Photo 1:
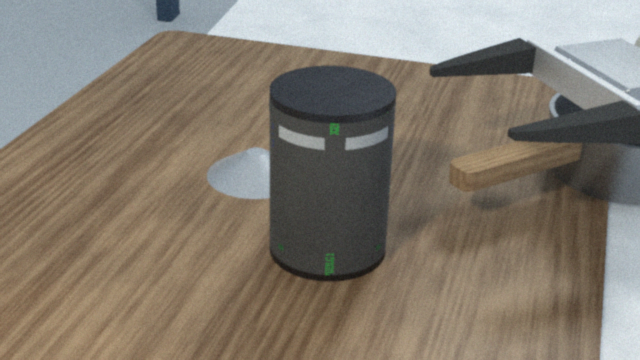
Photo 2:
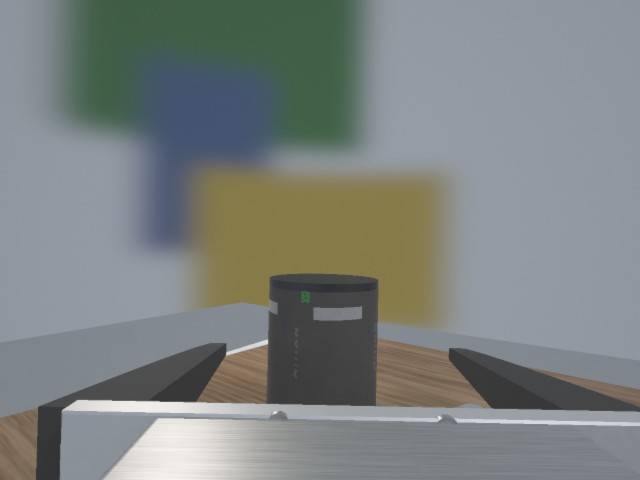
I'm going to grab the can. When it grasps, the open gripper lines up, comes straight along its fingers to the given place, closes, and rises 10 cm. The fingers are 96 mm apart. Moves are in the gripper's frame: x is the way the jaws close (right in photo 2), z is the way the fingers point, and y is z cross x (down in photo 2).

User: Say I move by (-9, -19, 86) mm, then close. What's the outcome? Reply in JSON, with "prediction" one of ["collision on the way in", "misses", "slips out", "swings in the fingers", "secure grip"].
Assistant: {"prediction": "secure grip"}

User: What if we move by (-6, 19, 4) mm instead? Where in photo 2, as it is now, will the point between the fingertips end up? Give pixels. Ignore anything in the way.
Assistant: (323, 391)

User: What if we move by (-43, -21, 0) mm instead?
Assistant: (238, 301)
